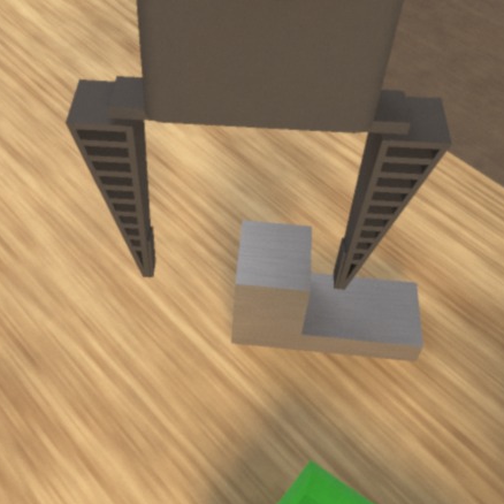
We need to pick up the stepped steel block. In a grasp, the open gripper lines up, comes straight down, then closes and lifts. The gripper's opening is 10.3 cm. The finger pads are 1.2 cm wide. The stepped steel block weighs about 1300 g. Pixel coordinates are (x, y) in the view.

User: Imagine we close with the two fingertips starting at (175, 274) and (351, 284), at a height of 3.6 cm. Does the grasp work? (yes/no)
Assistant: yes
